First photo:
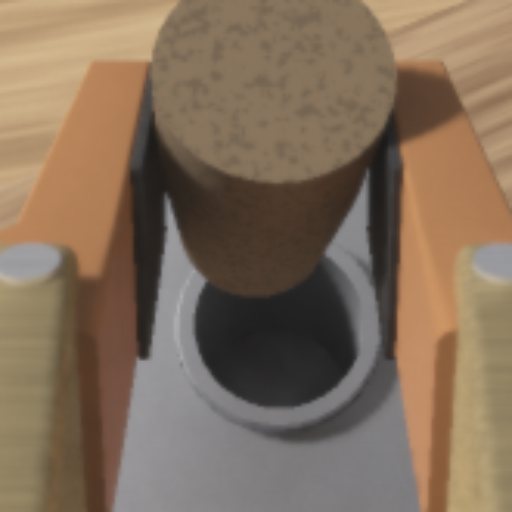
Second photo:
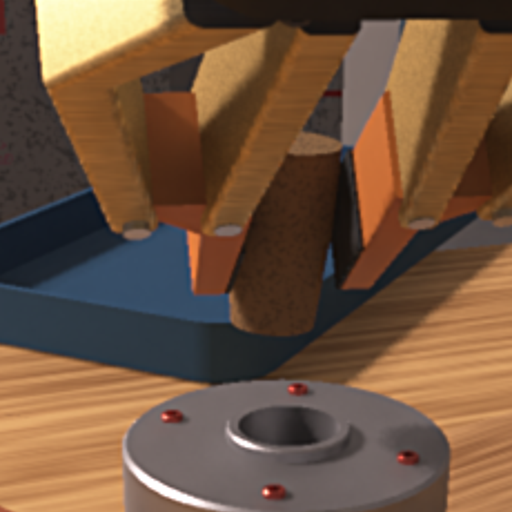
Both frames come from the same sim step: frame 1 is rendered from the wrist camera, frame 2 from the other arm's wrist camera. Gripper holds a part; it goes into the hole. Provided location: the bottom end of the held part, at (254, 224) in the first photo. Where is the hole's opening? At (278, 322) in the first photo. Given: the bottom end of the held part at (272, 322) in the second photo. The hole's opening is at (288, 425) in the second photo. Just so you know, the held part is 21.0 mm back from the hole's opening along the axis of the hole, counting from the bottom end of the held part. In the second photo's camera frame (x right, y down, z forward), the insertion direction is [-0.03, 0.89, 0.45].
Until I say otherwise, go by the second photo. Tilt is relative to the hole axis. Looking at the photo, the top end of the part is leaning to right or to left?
right
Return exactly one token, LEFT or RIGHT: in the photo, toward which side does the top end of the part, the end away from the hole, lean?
RIGHT
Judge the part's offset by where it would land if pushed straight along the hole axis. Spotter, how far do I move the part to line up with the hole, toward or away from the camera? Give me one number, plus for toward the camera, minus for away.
+3.6 mm
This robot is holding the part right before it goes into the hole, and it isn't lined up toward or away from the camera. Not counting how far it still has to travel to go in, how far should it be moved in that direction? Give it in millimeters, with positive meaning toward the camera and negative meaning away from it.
+3.6 mm
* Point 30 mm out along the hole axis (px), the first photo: (281, 229)
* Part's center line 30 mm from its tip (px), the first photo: (270, 99)
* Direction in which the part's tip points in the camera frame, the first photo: [-0.06, 0.54, 0.84]
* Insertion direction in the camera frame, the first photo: [0.00, 0.54, 0.84]
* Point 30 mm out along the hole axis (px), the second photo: (291, 284)
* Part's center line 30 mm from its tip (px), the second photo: (282, 172)
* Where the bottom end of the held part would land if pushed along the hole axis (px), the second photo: (271, 418)
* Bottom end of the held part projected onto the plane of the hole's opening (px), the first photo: (255, 288)
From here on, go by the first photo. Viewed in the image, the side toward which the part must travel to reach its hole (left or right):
Right
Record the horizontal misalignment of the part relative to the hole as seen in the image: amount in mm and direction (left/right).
2.9 mm left
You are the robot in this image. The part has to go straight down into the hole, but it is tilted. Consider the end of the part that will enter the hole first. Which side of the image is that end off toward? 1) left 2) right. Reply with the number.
1
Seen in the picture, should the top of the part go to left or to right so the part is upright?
left
